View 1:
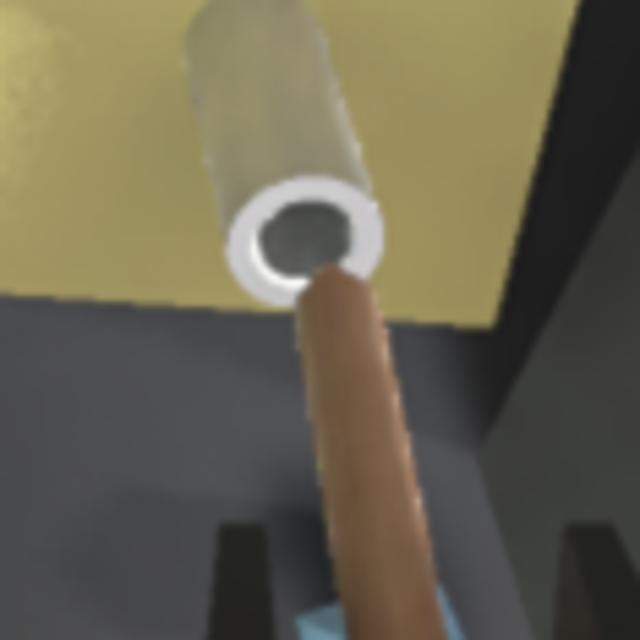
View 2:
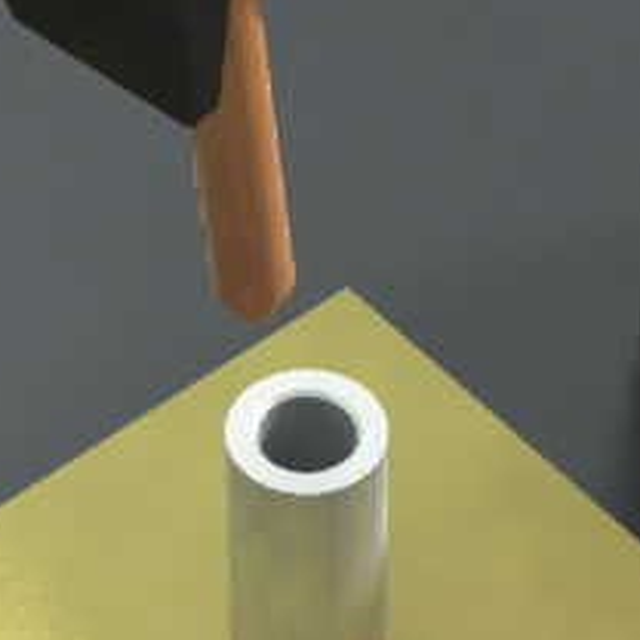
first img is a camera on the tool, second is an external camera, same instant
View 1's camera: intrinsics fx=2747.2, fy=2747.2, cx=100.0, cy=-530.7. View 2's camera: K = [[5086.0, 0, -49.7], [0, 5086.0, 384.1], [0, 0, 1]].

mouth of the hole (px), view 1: (305, 243)
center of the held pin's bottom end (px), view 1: (330, 276)
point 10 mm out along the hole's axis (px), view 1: (331, 338)
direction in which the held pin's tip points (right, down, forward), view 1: [-0.03, -0.33, 0.94]
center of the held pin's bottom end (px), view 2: (257, 312)
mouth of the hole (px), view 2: (306, 431)
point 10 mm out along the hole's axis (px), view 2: (306, 333)
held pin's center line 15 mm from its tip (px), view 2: (236, 162)
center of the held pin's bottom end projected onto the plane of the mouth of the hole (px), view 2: (258, 400)
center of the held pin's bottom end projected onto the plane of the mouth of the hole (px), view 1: (306, 192)
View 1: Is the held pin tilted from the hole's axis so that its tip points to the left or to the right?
right
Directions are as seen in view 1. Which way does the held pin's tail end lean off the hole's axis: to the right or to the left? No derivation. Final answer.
left
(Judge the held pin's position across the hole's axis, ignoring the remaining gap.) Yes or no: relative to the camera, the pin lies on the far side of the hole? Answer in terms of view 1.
No
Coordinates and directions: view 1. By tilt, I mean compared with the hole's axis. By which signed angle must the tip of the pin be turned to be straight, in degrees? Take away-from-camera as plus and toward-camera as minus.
-3.4°
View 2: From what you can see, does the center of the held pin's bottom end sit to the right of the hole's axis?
no
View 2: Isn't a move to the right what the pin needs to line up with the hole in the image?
Yes
